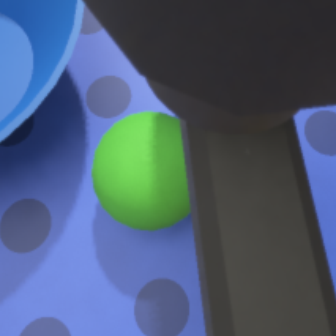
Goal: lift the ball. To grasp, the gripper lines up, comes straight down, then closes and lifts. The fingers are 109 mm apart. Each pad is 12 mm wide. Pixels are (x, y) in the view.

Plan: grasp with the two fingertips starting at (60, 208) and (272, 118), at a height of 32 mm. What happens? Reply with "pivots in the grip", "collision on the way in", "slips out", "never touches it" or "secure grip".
secure grip
